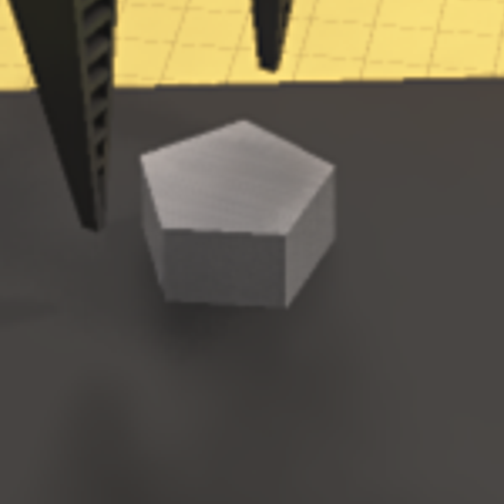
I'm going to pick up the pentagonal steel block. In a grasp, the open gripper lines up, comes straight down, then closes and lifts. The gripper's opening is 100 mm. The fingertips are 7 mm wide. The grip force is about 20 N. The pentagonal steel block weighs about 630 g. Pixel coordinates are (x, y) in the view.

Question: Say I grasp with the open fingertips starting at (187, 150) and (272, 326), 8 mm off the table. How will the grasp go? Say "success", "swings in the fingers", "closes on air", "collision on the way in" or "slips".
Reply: success
